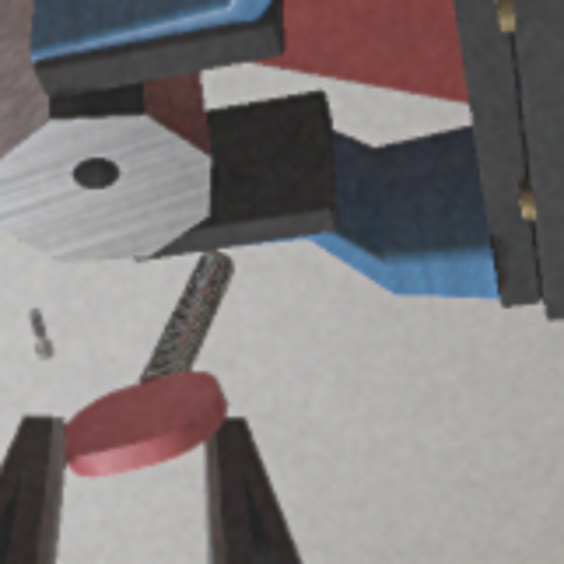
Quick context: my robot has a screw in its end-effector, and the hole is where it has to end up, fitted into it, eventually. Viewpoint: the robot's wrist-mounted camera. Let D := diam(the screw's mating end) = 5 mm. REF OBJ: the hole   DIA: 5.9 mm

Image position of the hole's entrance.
(96, 173)
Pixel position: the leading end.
(216, 266)
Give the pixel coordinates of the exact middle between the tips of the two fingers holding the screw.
(134, 441)
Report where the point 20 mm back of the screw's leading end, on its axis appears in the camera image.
(179, 345)
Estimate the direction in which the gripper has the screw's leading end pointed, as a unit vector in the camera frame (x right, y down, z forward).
[0.24, -0.48, 0.85]
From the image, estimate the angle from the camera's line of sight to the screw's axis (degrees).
30
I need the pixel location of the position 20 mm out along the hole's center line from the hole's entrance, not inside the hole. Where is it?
(104, 306)
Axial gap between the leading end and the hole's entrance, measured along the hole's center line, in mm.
6.0 mm
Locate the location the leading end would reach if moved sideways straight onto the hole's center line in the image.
(98, 211)
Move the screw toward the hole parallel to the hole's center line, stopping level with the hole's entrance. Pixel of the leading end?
(211, 229)
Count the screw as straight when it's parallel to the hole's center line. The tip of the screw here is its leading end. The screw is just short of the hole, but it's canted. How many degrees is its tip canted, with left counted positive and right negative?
-17°
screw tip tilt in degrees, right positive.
17
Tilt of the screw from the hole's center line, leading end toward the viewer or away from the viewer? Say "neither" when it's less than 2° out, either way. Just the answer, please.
away
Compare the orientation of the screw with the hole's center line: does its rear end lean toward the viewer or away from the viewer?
toward
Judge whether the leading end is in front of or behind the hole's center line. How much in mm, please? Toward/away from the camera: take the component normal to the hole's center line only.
12.9 mm behind
